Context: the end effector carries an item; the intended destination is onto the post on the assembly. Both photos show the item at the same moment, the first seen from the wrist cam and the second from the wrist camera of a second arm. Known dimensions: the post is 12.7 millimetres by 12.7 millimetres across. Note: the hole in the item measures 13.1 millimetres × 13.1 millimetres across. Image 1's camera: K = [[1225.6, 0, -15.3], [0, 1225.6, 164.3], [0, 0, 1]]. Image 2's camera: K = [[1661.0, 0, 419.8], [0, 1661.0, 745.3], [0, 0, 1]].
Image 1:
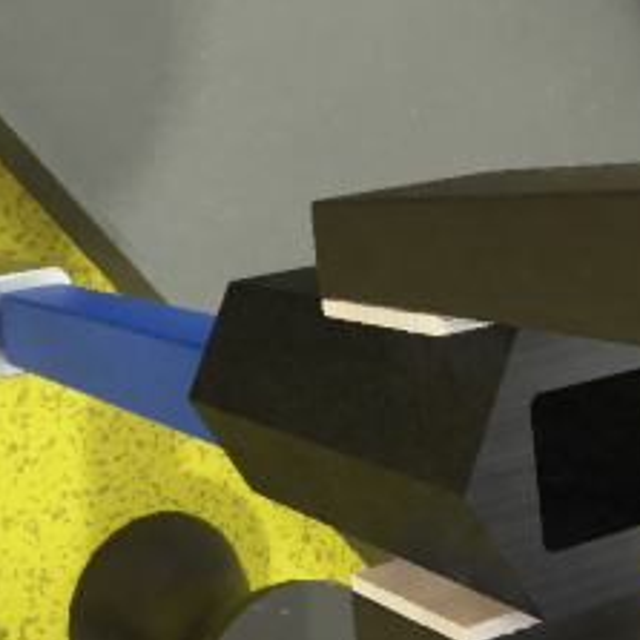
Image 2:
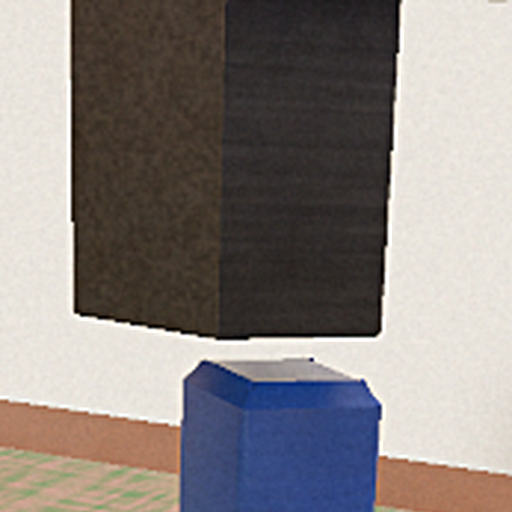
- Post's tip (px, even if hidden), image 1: (291, 399)
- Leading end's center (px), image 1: (290, 374)
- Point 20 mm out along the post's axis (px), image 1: (409, 434)
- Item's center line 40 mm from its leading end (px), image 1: (574, 452)
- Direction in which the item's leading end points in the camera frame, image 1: [-0.36, 0.00, 0.93]
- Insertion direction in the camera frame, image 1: [-0.37, 0.00, 0.93]
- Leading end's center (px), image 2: (235, 313)
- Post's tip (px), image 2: (282, 369)
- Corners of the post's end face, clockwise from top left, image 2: (196, 358), (310, 356), (369, 381), (251, 383)
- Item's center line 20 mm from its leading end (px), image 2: (242, 48)
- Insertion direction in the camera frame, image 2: [-0.08, 0.92, 0.38]
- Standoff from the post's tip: 0.0039 m
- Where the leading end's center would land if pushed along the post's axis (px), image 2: (233, 360)
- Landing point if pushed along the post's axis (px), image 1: (270, 369)

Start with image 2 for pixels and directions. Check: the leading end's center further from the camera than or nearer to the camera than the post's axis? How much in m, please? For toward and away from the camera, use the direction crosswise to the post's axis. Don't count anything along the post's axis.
Further, 0.0026 m

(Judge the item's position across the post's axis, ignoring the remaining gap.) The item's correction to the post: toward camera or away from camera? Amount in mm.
Toward camera, 2.6 mm.

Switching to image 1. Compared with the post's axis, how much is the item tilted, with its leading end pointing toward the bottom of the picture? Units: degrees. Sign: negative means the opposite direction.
0
